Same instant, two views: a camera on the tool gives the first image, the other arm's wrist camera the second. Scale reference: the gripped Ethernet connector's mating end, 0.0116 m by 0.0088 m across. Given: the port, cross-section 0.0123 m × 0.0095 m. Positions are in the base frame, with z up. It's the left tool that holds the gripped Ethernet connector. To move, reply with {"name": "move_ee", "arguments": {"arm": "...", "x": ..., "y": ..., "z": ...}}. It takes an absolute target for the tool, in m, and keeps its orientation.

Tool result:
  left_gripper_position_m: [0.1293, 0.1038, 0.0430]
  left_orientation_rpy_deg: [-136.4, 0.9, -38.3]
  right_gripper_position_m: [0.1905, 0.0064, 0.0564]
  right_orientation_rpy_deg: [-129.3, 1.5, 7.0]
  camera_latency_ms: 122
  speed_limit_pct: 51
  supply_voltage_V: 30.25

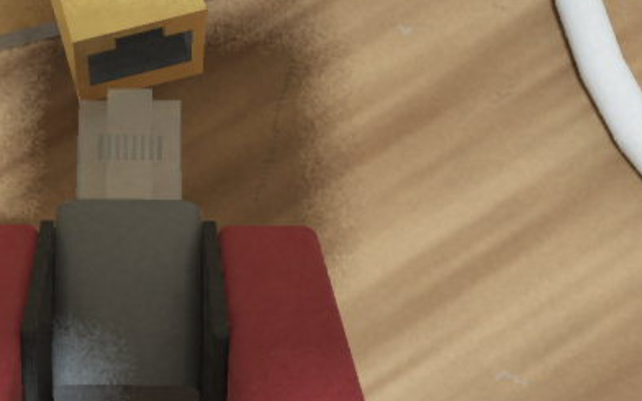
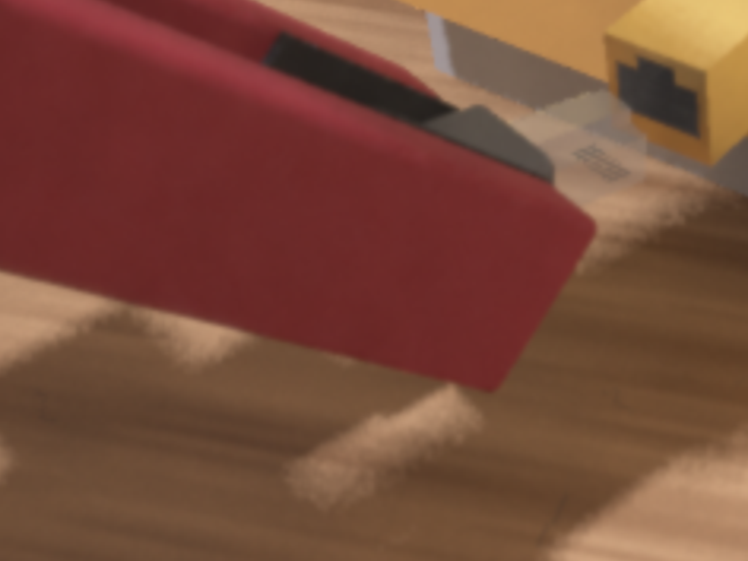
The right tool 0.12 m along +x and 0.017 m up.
{"name": "move_ee", "arguments": {"arm": "right", "x": 0.3105, "y": 0.0064, "z": 0.0734}}
